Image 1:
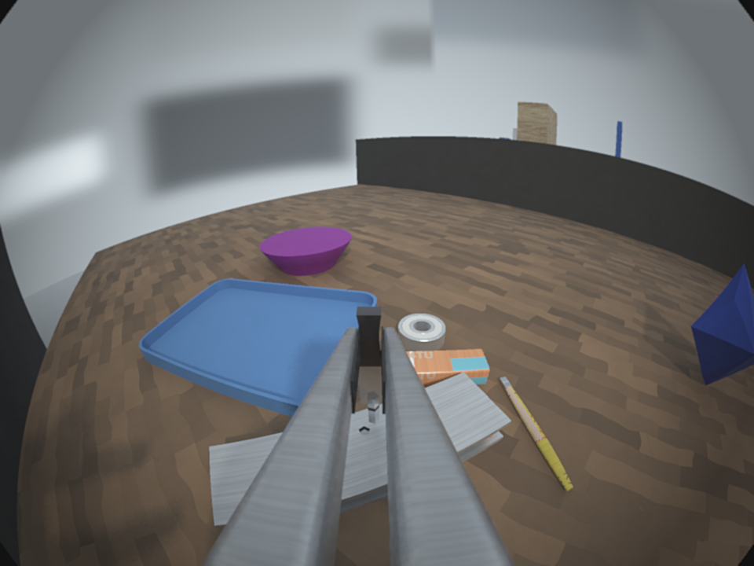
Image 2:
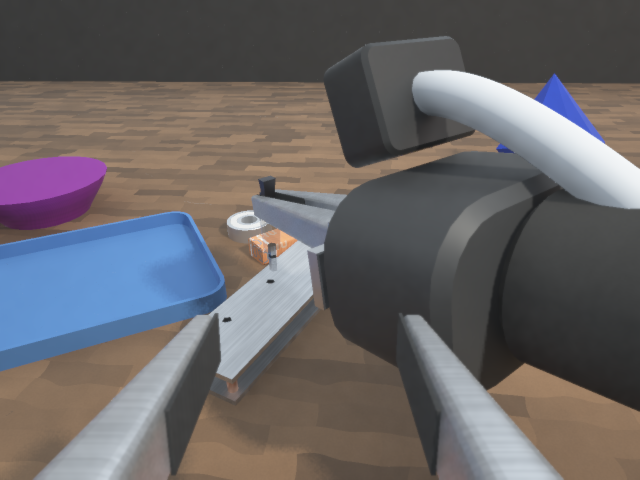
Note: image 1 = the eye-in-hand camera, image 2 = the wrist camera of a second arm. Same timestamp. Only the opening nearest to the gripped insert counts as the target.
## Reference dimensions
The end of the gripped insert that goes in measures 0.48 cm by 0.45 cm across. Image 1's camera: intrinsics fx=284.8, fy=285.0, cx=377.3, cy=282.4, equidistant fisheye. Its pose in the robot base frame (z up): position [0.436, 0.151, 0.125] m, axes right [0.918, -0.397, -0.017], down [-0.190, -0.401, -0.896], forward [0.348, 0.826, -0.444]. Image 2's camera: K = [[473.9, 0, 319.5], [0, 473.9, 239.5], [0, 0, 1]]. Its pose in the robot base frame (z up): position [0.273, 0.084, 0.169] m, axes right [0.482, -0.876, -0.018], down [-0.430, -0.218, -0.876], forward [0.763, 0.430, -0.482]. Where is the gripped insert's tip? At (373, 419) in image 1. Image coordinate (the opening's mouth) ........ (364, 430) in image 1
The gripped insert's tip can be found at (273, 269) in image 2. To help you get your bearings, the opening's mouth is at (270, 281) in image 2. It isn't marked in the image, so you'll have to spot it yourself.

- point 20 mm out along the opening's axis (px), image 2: (268, 251)
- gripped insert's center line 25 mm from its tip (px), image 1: (371, 380)
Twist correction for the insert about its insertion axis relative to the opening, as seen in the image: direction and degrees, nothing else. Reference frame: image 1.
counterclockwise 23°
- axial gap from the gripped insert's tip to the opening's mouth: 5.4 mm
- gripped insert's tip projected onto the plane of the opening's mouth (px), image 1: (374, 426)
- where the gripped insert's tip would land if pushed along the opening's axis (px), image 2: (274, 277)
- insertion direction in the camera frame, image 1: [0.02, 0.90, 0.44]
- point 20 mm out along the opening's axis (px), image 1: (361, 402)
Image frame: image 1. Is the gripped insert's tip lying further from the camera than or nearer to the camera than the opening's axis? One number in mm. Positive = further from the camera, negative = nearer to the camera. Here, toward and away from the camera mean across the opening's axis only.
2.0
